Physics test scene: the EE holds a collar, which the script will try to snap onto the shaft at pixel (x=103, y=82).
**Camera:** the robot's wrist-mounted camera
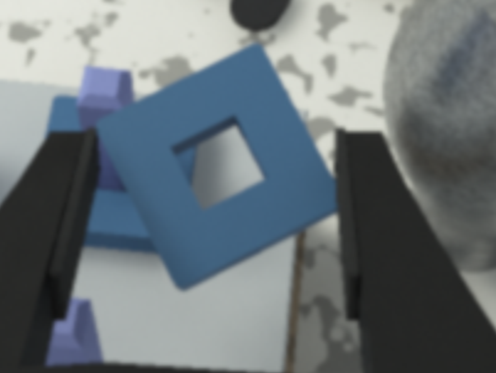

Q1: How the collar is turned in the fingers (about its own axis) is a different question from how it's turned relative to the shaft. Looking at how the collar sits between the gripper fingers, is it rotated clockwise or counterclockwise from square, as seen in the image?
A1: Counterclockwise
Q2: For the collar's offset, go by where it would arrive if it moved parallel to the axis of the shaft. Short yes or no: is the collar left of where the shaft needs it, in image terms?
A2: No
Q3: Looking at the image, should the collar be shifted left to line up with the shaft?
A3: Yes
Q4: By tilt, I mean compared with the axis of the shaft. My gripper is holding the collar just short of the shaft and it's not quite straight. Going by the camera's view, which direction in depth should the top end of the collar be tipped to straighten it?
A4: Away from the camera
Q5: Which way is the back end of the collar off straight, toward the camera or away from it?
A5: Toward the camera, by 17.2°.
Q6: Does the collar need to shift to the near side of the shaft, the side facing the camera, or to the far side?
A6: far
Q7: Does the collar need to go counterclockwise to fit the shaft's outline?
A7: No
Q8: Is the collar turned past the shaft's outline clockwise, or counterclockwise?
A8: counterclockwise
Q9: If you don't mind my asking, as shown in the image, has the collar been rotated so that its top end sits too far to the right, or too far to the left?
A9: Its top end sits 4.1° too far to the left.
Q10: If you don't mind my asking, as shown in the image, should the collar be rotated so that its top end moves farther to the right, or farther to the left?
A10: Its top end should move 4.1° farther to the right.
